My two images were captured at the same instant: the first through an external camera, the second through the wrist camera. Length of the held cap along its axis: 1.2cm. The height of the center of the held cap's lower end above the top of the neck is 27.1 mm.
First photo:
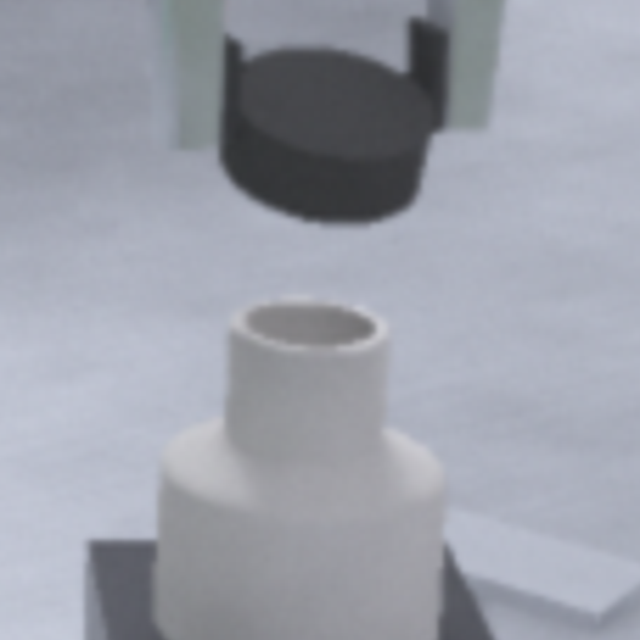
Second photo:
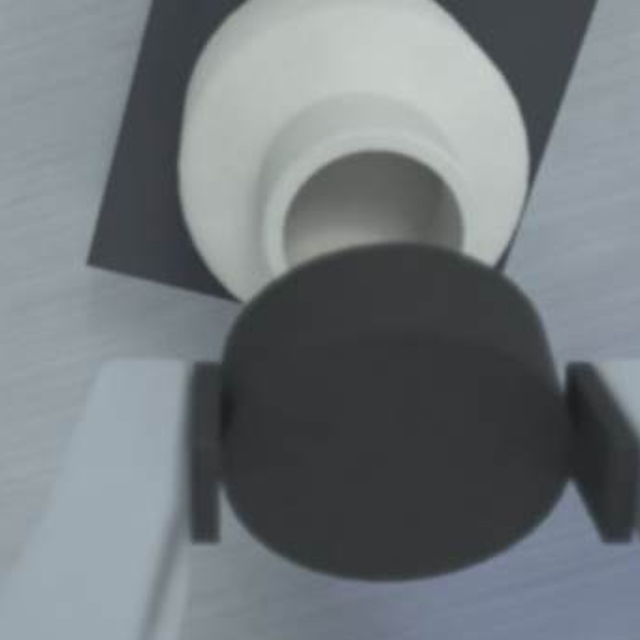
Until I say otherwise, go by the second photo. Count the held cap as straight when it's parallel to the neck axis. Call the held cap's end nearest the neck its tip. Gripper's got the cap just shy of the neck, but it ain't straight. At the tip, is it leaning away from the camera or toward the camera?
Toward
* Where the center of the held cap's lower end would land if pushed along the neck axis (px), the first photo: (310, 333)
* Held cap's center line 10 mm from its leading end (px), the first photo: (329, 114)
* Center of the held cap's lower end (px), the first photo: (318, 168)

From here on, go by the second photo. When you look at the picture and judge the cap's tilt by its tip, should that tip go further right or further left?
The tip should go further left.

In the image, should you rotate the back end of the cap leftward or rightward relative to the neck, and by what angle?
Rightward, 5°
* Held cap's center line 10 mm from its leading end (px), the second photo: (393, 446)

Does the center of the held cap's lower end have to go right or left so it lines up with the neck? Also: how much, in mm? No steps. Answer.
Right, 2.8 mm

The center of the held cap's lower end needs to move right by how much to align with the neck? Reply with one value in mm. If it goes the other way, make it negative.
2.8
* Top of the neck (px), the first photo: (309, 324)
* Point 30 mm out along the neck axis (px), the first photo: (318, 142)
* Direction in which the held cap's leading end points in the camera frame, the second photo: [0.00, -0.58, 0.81]
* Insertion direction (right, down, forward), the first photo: [-0.01, 0.98, 0.22]
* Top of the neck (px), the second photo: (373, 237)

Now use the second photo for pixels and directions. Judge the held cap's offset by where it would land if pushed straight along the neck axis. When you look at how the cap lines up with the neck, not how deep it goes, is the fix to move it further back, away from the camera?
No
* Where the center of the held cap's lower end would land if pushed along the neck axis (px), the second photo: (357, 271)
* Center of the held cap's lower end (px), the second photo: (383, 370)

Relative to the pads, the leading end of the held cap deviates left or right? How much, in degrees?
0 deg
